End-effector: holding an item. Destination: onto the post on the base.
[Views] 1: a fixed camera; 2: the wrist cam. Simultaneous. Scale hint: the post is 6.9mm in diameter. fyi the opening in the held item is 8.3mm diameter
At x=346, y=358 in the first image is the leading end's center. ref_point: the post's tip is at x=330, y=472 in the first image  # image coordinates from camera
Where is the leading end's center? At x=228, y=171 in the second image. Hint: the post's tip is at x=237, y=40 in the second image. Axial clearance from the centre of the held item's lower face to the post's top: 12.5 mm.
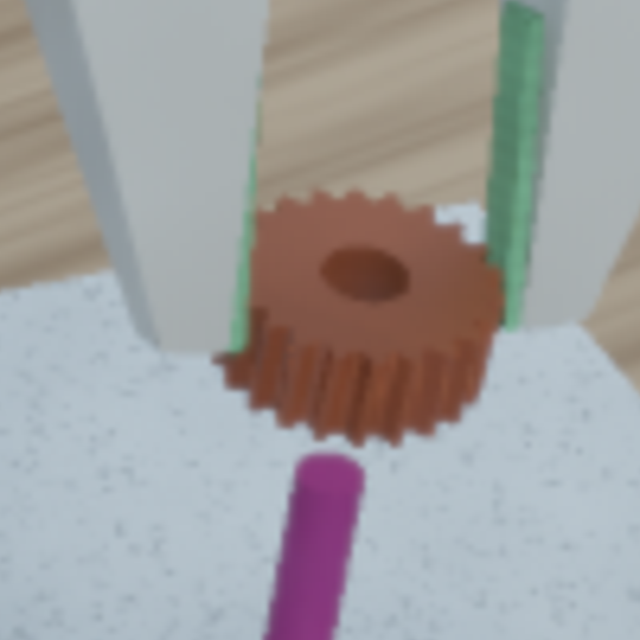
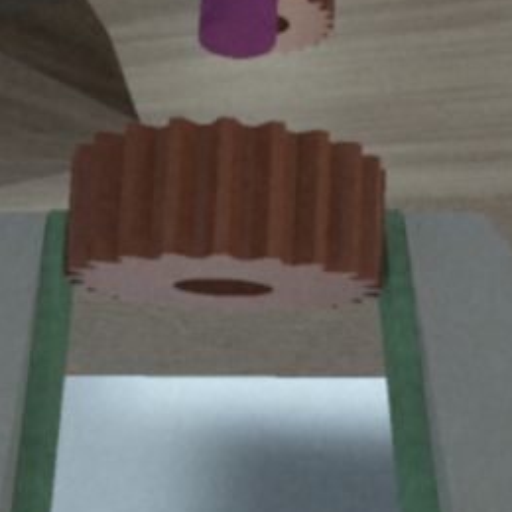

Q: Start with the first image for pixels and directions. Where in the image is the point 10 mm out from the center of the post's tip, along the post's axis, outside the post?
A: x=346, y=387
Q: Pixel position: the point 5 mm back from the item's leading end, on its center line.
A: x=356, y=316
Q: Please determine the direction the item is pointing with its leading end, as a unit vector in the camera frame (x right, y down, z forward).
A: [-0.05, 0.67, 0.74]
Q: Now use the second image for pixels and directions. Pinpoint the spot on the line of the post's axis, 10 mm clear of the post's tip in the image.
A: x=230, y=148
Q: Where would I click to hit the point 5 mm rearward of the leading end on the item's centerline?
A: x=226, y=229
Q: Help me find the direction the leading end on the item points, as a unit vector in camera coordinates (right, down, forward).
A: [0.05, -0.99, 0.15]
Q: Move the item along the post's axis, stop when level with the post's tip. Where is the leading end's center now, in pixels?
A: x=237, y=34
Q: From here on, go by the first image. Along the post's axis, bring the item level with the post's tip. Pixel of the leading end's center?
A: x=326, y=466
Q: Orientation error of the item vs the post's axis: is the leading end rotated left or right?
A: Left
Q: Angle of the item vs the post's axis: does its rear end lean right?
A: Yes
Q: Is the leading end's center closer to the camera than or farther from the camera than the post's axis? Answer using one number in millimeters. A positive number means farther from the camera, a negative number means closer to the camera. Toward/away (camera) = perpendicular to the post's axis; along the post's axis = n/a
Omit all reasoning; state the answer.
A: 1.0
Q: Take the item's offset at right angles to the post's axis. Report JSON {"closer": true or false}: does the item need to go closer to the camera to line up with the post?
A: {"closer": true}
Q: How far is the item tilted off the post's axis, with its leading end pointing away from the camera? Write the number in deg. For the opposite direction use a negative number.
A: 3
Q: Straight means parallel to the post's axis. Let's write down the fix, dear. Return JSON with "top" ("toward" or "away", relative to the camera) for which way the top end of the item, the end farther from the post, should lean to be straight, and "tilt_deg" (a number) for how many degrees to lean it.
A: {"top": "away", "tilt_deg": 3}
